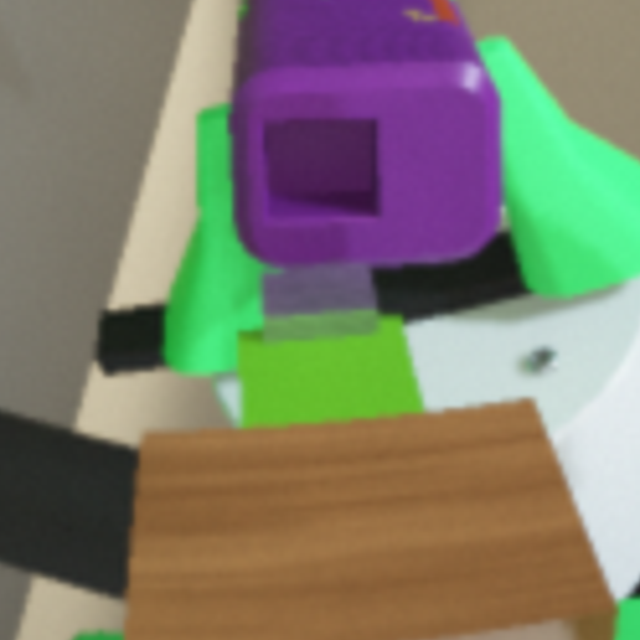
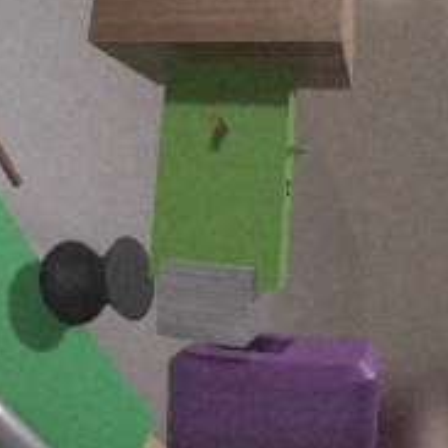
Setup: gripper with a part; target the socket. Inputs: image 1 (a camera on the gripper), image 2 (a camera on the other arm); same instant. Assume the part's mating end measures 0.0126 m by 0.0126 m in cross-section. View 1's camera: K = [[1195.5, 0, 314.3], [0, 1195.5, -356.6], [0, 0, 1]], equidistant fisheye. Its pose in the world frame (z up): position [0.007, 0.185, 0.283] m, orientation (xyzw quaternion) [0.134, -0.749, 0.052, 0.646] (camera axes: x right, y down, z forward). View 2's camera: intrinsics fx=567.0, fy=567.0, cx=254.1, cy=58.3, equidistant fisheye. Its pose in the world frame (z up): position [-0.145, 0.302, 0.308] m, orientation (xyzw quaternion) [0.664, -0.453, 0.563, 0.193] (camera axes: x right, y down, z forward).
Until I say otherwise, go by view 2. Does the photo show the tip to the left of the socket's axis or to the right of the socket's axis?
Left
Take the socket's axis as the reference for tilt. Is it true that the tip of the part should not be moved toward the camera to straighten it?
No
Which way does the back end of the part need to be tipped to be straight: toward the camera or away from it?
The back end needs to be tipped away from the camera.
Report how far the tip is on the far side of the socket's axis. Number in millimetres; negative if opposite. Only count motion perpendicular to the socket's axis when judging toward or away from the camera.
-15.7
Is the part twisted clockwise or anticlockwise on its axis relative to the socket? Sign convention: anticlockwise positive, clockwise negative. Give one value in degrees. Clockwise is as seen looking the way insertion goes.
2
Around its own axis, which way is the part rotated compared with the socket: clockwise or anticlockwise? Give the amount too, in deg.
2 deg anticlockwise
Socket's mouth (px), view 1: [320, 172]
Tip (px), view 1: [316, 307]
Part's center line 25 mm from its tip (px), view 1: [334, 436]
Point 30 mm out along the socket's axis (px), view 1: [332, 302]
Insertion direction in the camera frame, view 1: [-0.03, 0.00, 1.00]
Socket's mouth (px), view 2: [249, 342]
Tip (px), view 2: [213, 333]
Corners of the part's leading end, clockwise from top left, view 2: [158, 335], [187, 320], [263, 330], [244, 347]
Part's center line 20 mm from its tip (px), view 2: [222, 196]
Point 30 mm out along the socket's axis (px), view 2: [255, 169]
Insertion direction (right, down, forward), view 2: [-0.04, 0.95, -0.30]
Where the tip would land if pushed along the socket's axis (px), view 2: [212, 361]
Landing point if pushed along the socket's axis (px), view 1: [315, 290]
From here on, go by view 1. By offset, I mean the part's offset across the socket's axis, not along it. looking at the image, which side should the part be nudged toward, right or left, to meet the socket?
right
